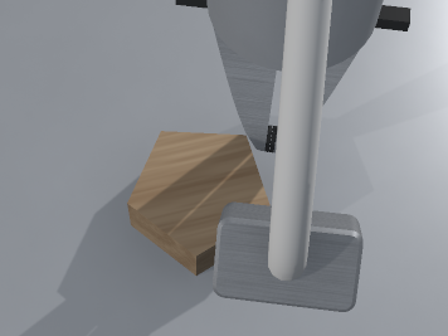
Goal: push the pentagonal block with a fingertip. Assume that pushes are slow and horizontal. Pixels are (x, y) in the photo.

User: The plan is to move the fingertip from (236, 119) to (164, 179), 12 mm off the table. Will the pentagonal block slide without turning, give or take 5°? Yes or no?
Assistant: No
